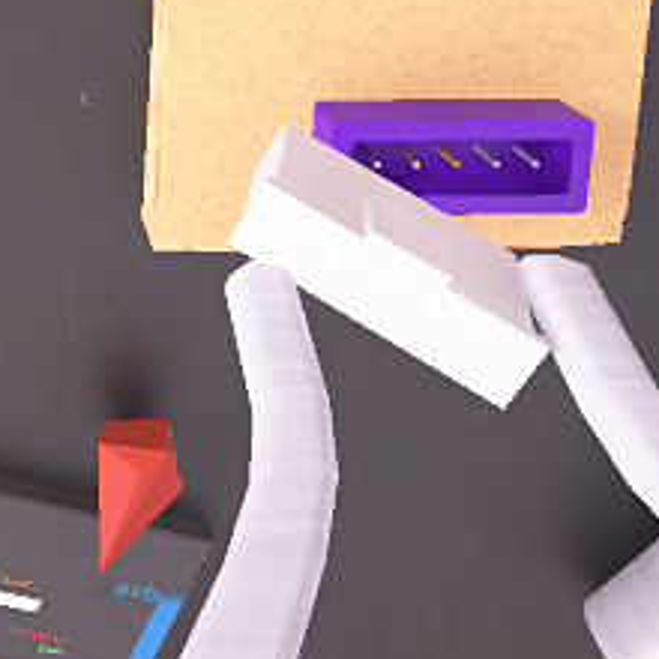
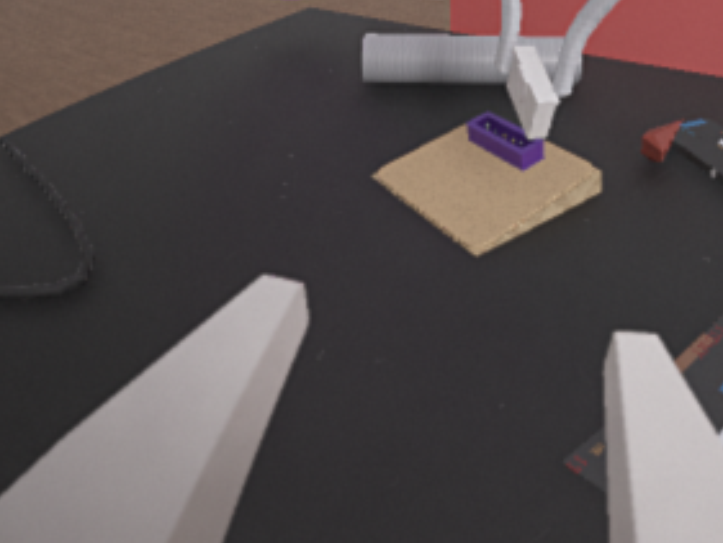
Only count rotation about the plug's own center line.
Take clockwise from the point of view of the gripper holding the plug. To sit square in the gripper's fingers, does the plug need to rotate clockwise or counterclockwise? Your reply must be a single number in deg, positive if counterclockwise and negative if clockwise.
26

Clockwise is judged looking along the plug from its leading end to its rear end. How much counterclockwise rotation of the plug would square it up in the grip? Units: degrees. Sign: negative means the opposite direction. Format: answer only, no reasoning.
-26

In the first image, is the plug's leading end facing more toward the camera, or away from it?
away

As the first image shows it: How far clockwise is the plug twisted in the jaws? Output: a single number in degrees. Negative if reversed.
26

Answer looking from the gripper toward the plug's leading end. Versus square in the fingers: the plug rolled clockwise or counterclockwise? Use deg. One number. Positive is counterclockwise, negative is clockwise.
-26
